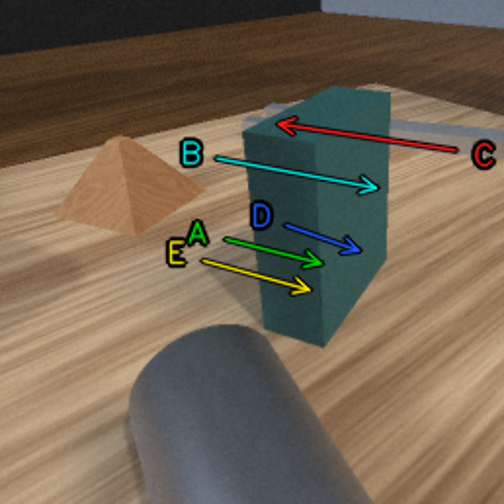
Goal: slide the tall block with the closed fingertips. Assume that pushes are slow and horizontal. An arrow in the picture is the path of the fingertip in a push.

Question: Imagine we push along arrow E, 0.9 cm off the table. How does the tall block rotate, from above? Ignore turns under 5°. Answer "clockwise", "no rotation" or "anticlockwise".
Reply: anticlockwise
